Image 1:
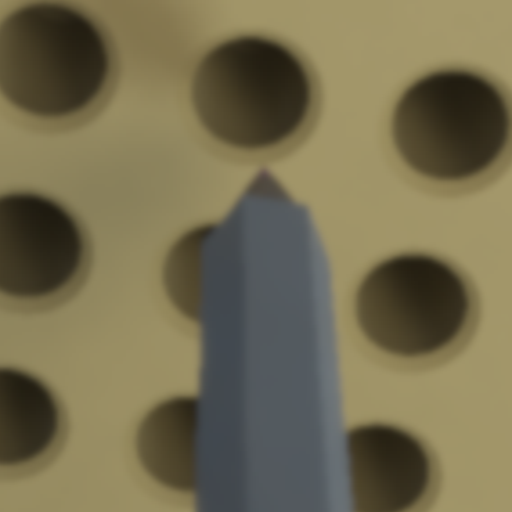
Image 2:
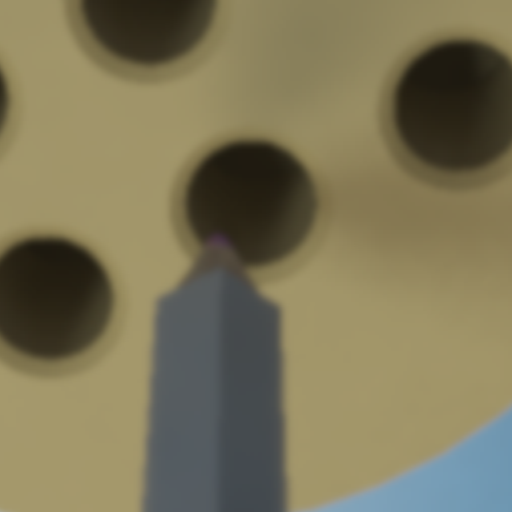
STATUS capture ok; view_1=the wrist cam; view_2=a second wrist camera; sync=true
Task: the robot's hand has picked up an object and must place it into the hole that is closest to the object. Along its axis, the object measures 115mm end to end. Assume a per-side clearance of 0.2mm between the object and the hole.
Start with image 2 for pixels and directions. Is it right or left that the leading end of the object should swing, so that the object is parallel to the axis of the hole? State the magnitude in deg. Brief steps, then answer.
Leading end at (217, 241)
30 mm back along its center line: (214, 413)
If it were straight, that would be at (206, 387)
The difference has a component of 9.9 px right
At about 15.75 px/mm, that's 9.9 / 15.75 = 0.6 mm
Its back end leans asin(0.6 / 30) = 1° that way, so its leading end points left
So: right, 1°
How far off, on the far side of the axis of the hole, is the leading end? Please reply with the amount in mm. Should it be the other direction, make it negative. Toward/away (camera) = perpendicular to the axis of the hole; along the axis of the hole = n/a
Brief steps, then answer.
Image 2: leading end at (217, 241), hole at (250, 208)
Image 1: leading end at (264, 173), hole at (250, 98)
Let g be the gap along the axis, d the offset away from image 2's camera, and s the offset to the right in image 2
s ≈ -2.3 mm
In image 2 it looks 2.5 mm out along the axis: 0.29 g + 0.96 d + 0.02 s = 2.5
In image 1 it looks 6.0 mm out along the axis: 0.37 g - 0.75 d - 0.55 s = 6.0
Solving: g = 11.3 mm, d = -0.8 mm
So: -0.8
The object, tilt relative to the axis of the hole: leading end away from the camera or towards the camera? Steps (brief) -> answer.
If it were straight, the object would be seen about 18° from end-on
It's seen about 21° from end-on
Its back end leans 21 - 18 = 3° away from the camera, so its leading end points towards the camera
So: towards
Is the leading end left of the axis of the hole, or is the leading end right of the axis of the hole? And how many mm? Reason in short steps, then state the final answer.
Leading end at (217, 241), hole at (250, 208)
Gap along the axis ≈ 11.2 mm
Pushed straight in, it lands at (221, 196)
Its miss has a component of 30.1 px left
Scale that way ≈ 13.13 px/mm
Offset = 30.1 / 13.13 = 2.3 mm
So: left, 2.3 mm
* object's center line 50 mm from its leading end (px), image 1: (272, 438)
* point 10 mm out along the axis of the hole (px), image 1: (248, 143)
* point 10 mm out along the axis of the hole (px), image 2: (248, 249)
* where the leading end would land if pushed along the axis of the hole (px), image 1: (265, 121)
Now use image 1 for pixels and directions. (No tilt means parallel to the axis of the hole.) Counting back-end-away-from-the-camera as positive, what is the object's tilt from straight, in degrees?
-3 degrees
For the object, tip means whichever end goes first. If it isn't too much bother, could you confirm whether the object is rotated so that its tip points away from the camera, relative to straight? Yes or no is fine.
Yes
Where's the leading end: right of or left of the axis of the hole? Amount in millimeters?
right, 1.3 mm
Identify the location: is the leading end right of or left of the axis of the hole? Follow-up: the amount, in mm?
right, 1.3 mm
